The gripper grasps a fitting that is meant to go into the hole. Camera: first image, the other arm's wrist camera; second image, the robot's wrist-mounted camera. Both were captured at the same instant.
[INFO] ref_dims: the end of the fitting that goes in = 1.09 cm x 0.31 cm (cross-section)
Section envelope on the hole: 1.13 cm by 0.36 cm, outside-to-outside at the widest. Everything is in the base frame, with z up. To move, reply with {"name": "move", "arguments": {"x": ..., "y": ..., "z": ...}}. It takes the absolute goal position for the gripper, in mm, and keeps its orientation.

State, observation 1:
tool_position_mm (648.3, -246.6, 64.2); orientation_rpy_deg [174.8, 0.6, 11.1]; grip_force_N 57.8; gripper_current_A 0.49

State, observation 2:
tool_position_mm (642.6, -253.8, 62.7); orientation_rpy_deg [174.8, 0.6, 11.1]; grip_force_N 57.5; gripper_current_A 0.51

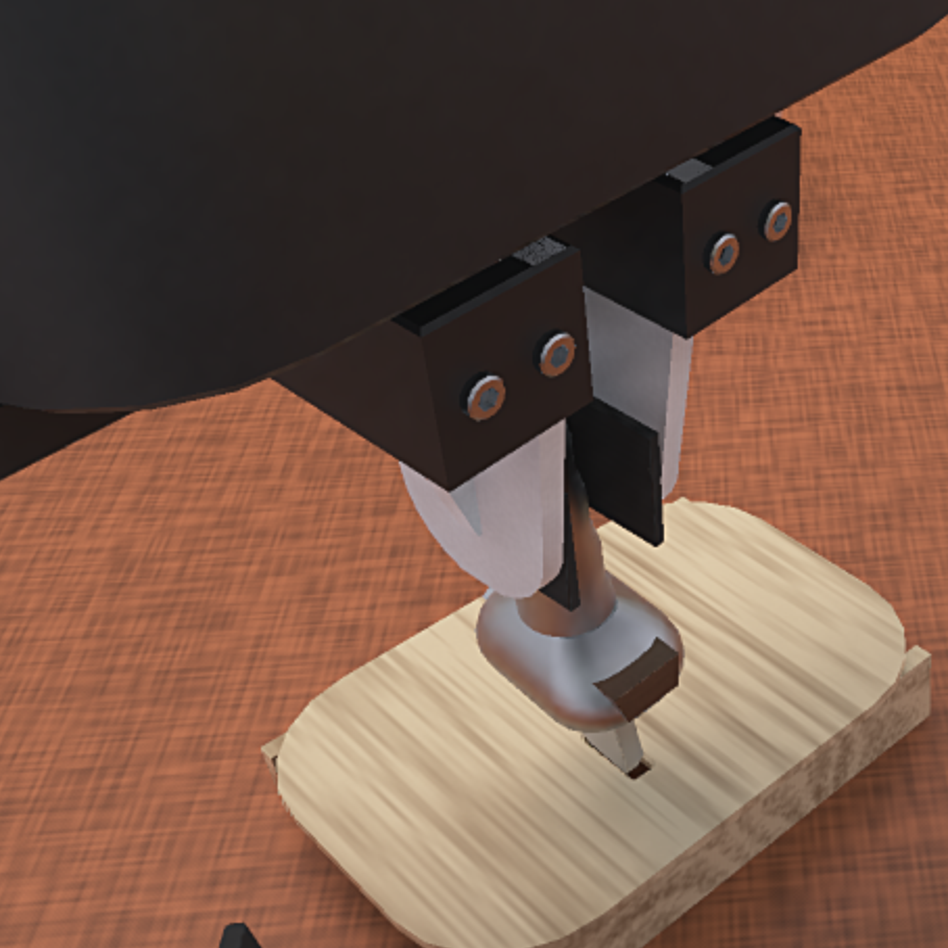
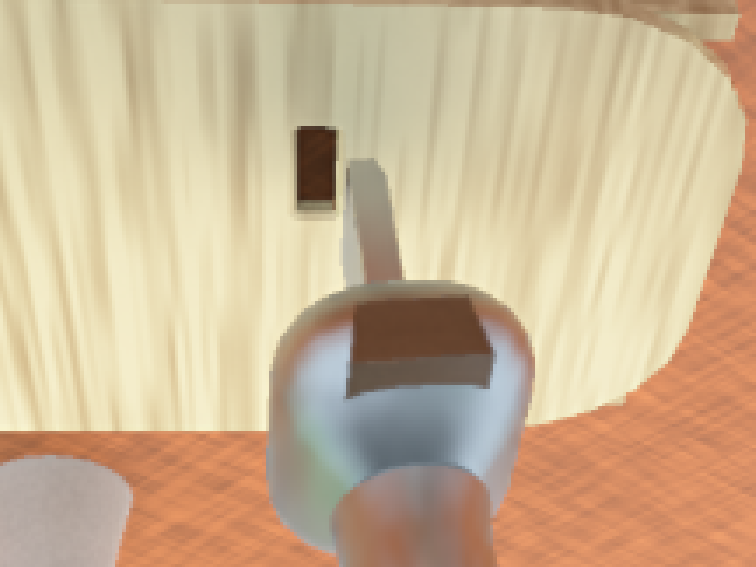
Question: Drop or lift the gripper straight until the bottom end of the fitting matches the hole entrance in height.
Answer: {"name": "move", "arguments": {"x": 642.6, "y": -253.8, "z": 57.2}}
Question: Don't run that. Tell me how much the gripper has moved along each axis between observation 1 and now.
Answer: (-5.7, -7.2, -1.5)
